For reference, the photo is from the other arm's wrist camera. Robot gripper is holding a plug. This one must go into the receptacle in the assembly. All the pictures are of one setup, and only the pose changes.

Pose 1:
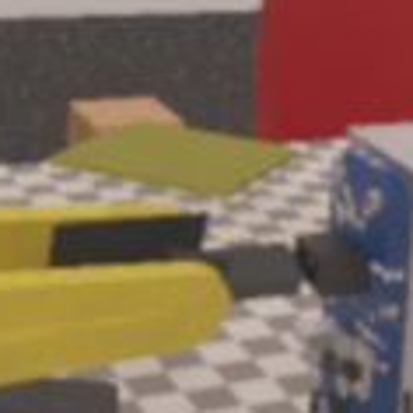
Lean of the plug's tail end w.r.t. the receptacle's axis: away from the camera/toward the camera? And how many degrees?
0°
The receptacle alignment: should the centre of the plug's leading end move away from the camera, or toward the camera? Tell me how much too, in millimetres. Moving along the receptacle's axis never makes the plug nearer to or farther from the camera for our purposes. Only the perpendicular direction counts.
1.4 mm toward
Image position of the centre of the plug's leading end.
(293, 267)
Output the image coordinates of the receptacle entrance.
(306, 265)

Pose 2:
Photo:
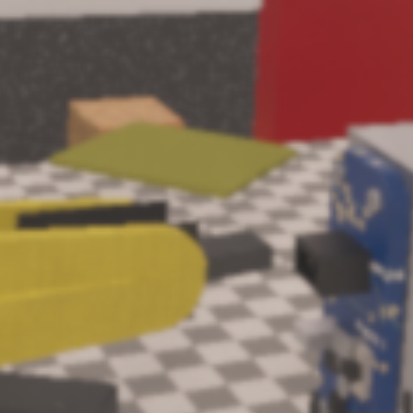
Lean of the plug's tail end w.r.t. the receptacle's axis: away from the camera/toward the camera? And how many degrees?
5° toward
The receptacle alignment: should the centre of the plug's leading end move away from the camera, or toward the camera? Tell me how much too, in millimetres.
1.2 mm toward
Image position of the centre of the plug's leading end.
(261, 248)
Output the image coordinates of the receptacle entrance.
(306, 265)

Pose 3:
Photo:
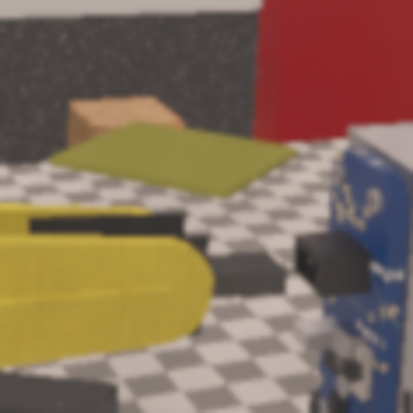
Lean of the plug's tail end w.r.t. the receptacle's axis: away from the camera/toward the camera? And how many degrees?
1° toward
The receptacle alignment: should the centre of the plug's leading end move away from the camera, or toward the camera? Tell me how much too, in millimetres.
1.6 mm away
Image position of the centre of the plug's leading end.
(277, 272)
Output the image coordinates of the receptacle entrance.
(306, 265)

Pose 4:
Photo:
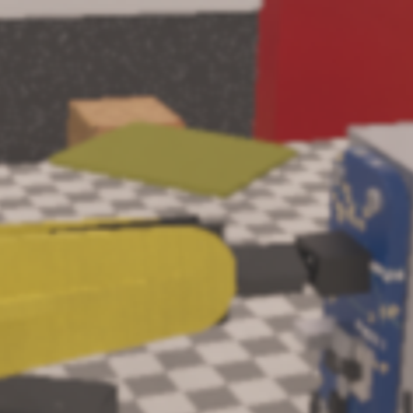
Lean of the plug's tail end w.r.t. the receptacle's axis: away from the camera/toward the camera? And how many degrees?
3° away
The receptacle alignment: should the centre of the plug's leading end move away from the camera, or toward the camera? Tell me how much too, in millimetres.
0.0 mm
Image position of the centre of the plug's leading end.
(299, 266)
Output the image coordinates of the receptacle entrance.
(306, 265)

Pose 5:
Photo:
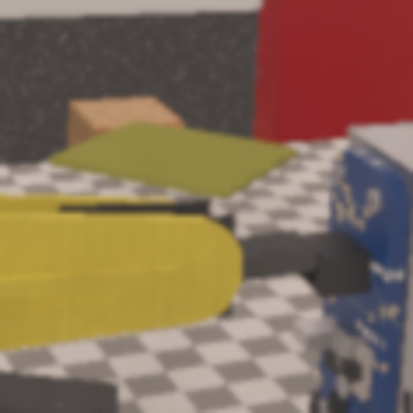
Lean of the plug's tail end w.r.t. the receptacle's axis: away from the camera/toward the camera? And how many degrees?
3° away
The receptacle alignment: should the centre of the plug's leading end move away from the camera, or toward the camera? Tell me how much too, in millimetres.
1.7 mm away
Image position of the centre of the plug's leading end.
(306, 248)
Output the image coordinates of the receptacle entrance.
(306, 265)

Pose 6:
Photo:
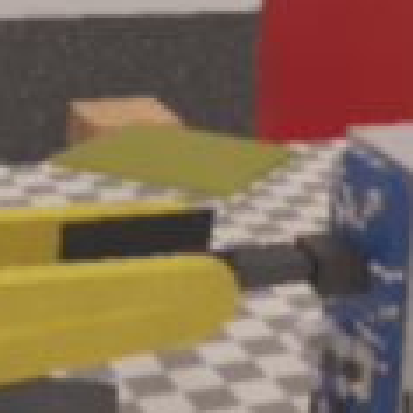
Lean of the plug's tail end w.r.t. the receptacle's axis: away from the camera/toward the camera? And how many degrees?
2° toward
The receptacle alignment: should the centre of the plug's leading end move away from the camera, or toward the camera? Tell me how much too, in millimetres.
1.7 mm toward
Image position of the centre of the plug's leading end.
(300, 261)
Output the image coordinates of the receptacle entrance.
(306, 265)

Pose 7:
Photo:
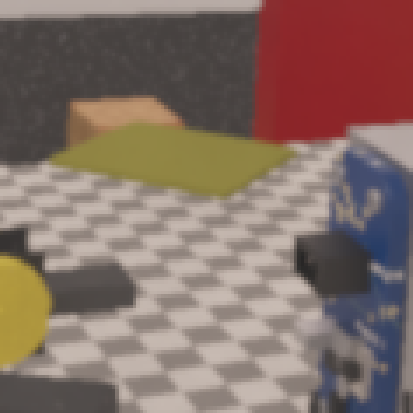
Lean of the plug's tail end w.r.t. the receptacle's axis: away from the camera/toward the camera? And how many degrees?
0°
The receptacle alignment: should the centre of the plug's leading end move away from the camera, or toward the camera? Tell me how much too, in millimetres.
0.0 mm
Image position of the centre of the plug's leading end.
(129, 284)
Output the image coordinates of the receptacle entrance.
(306, 265)

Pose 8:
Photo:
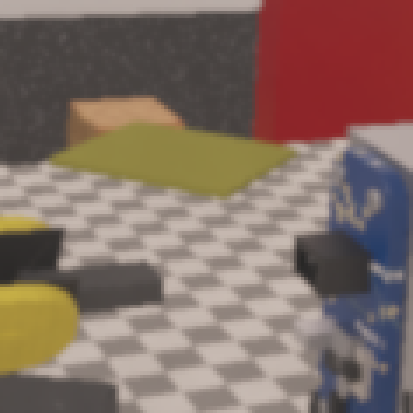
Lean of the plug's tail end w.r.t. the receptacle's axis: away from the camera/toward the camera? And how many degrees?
0°
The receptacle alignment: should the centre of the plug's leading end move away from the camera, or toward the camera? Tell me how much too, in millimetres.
0.0 mm
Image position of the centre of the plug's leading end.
(156, 281)
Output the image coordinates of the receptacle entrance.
(306, 265)
